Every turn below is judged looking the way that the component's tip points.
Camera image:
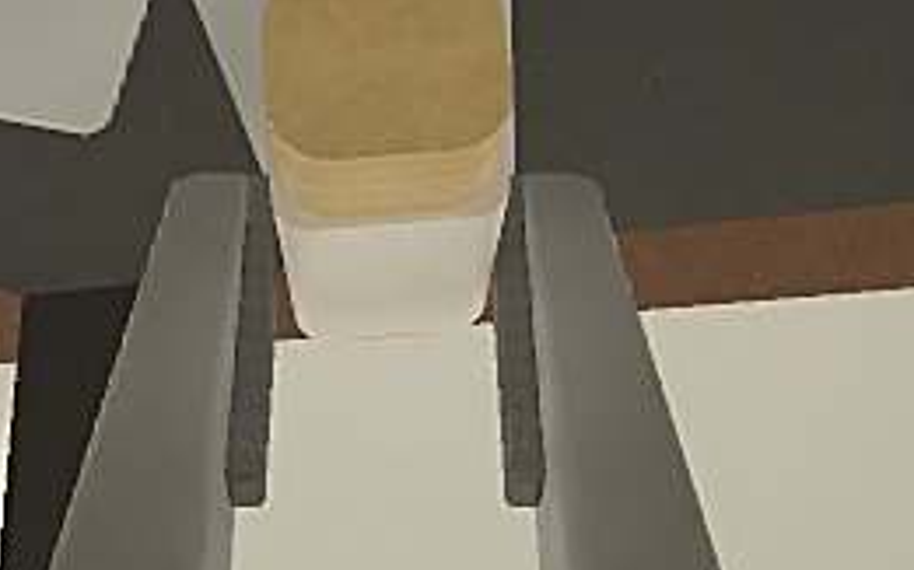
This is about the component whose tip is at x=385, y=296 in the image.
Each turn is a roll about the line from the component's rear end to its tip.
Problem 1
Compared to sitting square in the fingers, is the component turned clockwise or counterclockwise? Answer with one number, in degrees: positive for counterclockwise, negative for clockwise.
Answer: 4.7
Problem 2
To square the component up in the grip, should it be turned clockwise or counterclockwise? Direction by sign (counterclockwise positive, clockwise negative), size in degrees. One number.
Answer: -4.7
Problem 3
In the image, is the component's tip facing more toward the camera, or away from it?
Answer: Away
